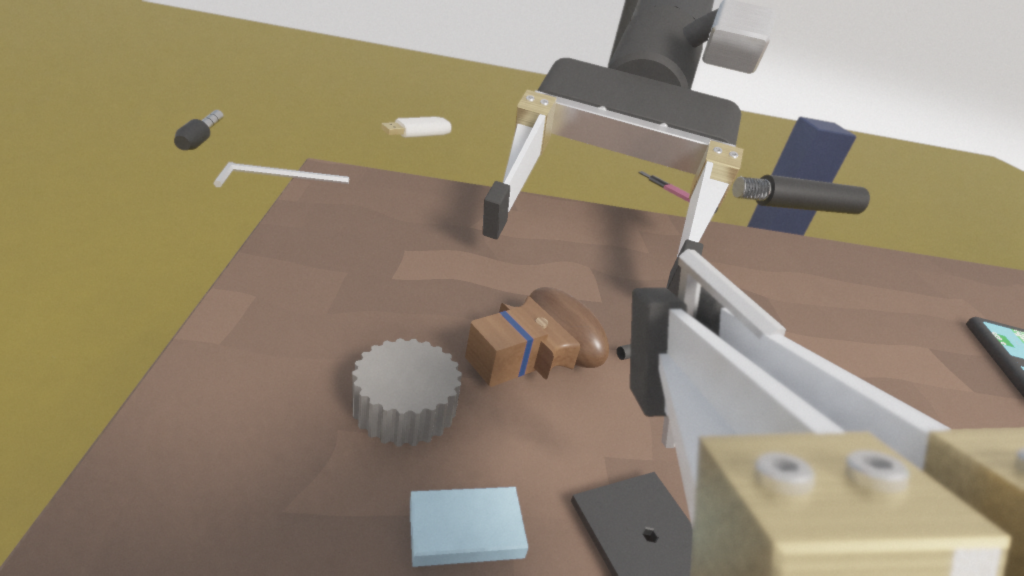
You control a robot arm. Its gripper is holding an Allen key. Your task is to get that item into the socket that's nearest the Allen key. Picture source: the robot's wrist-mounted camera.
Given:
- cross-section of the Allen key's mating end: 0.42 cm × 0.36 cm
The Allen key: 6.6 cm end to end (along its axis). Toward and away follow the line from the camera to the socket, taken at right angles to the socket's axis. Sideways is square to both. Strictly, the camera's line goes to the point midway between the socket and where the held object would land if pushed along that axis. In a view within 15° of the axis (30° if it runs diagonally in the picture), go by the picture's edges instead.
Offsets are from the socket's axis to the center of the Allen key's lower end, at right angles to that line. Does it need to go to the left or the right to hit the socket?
right

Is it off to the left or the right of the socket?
left

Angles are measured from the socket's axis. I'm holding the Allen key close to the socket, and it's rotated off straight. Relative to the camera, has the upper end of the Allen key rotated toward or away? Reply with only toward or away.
toward

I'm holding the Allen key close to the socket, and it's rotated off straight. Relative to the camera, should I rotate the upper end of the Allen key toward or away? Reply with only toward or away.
away

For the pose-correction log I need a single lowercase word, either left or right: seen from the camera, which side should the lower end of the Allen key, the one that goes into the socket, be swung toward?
left

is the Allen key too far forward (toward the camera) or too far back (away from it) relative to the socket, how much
too far back, 5 mm

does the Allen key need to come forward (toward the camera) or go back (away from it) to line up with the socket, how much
forward, 5 mm
